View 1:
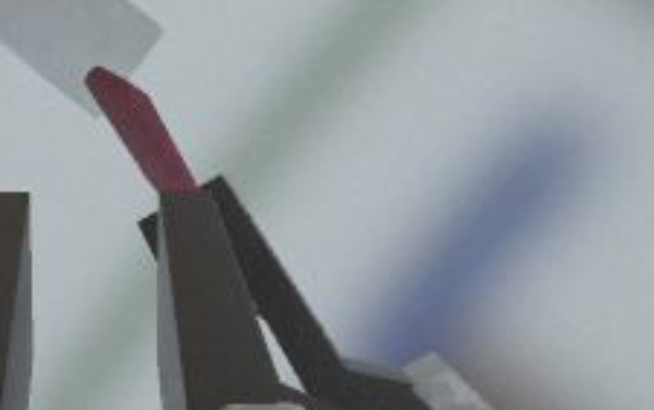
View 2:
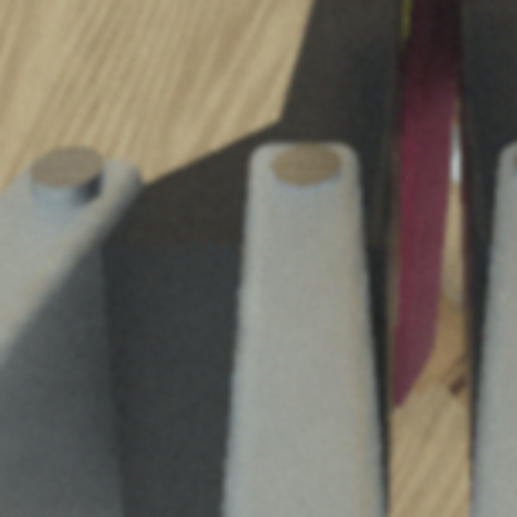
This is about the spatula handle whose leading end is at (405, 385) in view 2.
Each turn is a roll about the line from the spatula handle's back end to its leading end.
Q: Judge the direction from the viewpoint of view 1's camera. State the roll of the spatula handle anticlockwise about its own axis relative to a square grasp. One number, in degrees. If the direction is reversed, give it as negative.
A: 29.8
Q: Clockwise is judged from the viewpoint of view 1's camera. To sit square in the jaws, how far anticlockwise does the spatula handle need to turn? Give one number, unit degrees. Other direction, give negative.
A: -29.8
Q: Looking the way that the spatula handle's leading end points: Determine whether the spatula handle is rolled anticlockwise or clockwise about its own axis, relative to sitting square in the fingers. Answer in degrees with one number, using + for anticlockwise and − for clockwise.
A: -29.8
